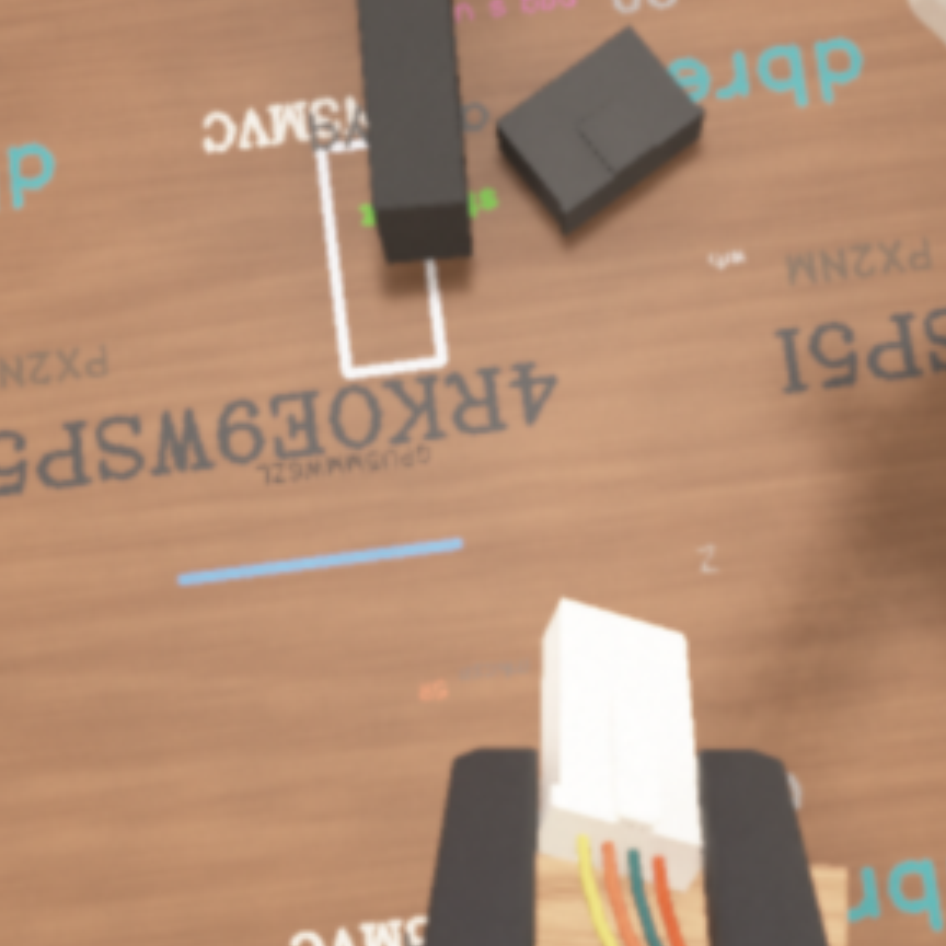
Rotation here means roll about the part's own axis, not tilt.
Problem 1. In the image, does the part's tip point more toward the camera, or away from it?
away
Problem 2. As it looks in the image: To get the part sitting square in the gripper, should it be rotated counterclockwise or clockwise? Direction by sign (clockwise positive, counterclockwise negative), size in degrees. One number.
-20
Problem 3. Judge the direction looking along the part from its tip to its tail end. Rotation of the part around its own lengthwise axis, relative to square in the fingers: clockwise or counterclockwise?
counterclockwise
